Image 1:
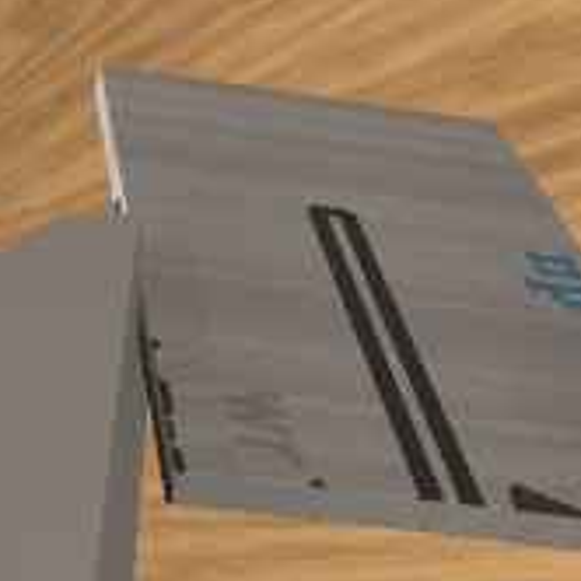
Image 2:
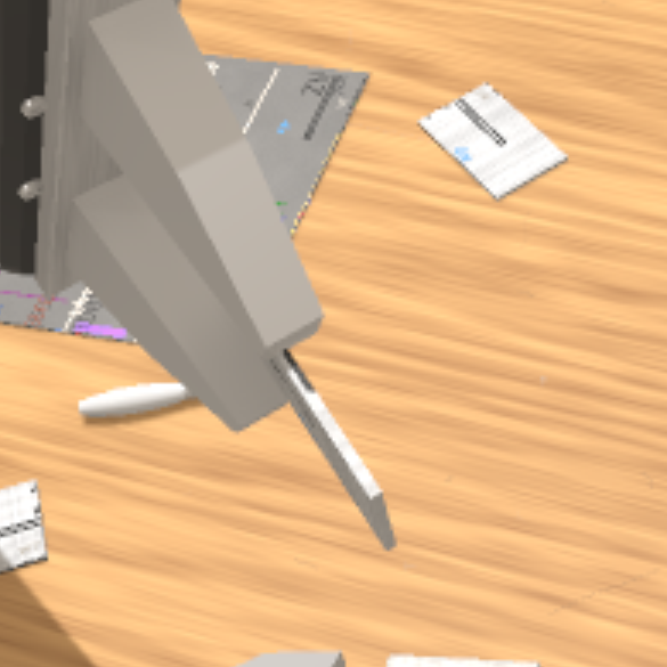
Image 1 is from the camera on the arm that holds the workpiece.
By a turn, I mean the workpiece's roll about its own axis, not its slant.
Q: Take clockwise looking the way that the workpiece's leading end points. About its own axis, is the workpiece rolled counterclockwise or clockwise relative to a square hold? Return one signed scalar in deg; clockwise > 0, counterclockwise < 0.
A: +14
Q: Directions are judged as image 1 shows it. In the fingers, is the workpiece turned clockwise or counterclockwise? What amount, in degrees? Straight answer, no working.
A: 14° clockwise
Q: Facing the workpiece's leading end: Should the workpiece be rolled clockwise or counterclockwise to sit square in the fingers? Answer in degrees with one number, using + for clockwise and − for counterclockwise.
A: +14
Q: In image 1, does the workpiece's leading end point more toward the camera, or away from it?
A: away
